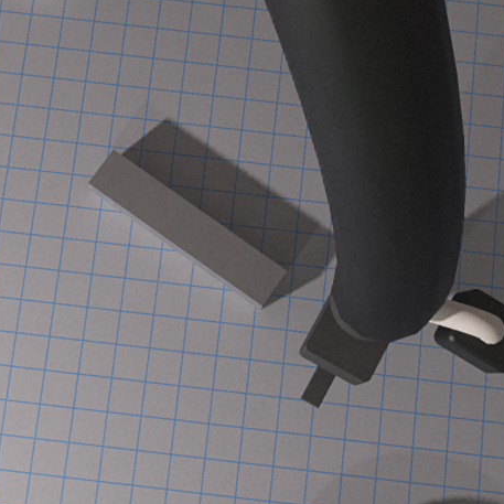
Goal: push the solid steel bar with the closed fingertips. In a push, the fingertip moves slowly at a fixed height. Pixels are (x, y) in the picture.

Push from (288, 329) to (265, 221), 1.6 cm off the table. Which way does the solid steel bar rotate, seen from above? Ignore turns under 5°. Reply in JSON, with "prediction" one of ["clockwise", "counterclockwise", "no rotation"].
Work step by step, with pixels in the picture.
In the picture, it goes mostly up.
The center of mass is at (187, 229).
The push's line passes right of the center of mass.
Pushing up, right of the center of mass, turns it counterclockwise.
Answer: {"prediction": "counterclockwise"}
